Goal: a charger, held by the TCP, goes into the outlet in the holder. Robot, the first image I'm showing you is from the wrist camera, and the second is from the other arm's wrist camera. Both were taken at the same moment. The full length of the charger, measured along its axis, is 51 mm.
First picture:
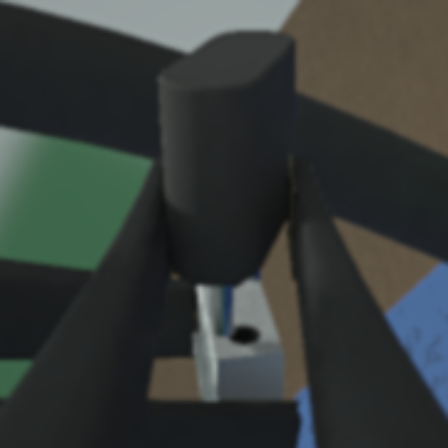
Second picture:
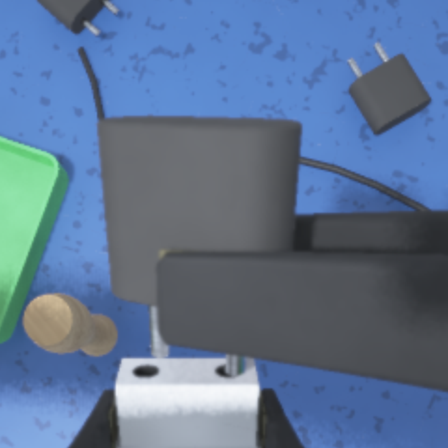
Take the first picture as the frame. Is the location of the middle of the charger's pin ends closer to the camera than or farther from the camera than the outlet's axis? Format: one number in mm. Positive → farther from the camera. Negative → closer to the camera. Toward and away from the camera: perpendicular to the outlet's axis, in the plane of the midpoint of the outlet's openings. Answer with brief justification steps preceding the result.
The first picture: tip at (238, 303), outlet at (236, 306)
The second picture: tip at (196, 363), outlet at (187, 371)
Let g be the gap along the axis, d the offset away from the first picture's camera, and s the offset to the right in the first picture
s ≈ 0.4 mm
In the first picture it looks 0.4 mm out along the axis: 0.83 g + 0.56 d = 0.4
In the second picture it looks 2.2 mm across the axis (right is positive): -0.98 d + 0.17 s = 2.2
Solving: g = 1.9 mm, d = -2.2 mm
So: -2.2
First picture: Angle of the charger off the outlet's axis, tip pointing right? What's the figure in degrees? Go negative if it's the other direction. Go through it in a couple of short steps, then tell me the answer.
Tip at (238, 303)
50 mm back along its center line: (233, 58)
If it were straight, that would be at (233, 58)
The difference has a component of 0.0 px right
At about 5.76 px/mm, that's 0.0 / 5.76 = 0.0 mm
Its back end leans asin(0.0 / 50) = 0° that way
So: 0
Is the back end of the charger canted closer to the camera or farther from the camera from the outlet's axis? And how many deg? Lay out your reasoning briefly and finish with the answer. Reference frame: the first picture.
If it were straight, the charger would be seen about 56° from end-on
It's seen about 56° from end-on
Its back end leans 56 - 56 = 0°
So: 0 degrees
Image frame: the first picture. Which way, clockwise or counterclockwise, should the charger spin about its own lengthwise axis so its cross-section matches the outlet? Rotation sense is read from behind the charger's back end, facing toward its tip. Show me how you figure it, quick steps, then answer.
Across its tip, its midline runs from (228, 302) to (248, 305)
Matched to the outlet, that would run from (227, 304) to (248, 302)
So it's rolled about 26° clockwise
So: counterclockwise
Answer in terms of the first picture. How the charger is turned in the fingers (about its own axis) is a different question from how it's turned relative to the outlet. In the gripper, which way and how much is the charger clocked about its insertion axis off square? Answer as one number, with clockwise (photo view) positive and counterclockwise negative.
17°
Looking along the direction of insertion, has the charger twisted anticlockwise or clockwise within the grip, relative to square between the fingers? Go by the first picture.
clockwise
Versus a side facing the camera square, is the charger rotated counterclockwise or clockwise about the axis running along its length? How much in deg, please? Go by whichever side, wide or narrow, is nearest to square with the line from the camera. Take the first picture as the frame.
18 degrees clockwise
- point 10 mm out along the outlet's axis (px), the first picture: (235, 262)
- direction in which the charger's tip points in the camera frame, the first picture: [0.03, 0.94, 0.35]
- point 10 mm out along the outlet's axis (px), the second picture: (186, 331)
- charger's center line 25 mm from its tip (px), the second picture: (195, 257)
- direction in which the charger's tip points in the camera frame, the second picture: [0.02, 0.88, 0.48]
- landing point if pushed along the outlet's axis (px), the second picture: (196, 370)
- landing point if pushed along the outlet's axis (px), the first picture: (238, 312)
